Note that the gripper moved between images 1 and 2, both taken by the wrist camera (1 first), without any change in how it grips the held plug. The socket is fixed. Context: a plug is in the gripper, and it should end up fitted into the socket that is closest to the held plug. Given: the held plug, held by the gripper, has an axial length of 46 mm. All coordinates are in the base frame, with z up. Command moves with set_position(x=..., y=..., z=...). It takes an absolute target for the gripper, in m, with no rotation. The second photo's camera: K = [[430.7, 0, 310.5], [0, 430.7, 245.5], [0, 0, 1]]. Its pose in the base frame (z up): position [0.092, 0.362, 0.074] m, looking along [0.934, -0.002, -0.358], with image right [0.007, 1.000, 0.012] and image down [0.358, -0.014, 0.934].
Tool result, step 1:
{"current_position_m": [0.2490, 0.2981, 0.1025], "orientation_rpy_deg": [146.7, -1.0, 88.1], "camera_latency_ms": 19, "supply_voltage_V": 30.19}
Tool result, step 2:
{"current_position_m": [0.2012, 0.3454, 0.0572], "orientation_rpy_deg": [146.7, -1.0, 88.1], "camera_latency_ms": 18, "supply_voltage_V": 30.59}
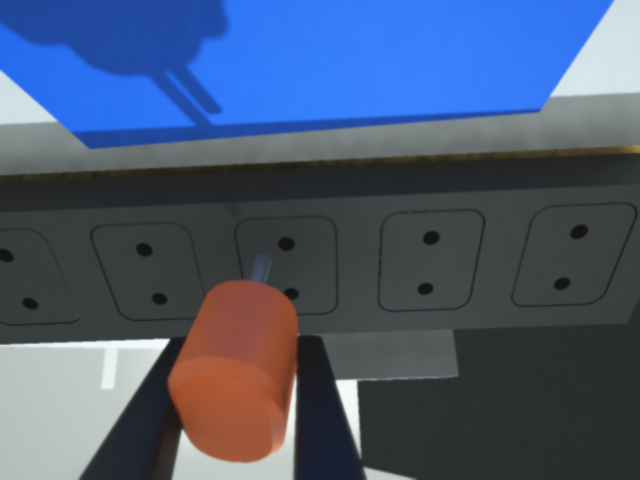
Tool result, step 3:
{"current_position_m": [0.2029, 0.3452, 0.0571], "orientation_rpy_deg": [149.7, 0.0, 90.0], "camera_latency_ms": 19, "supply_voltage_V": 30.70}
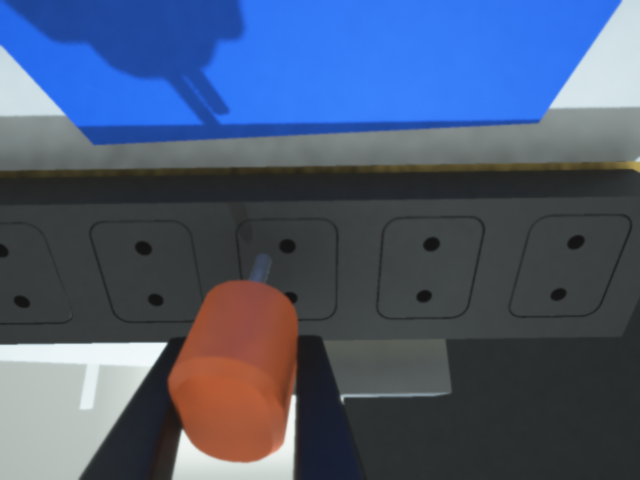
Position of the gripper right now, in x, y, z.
[0.2029, 0.3452, 0.0571]
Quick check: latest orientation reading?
[149.7, 0.0, 90.0]
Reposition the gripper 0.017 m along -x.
set_position(x=0.1859, y=0.3452, z=0.0571)
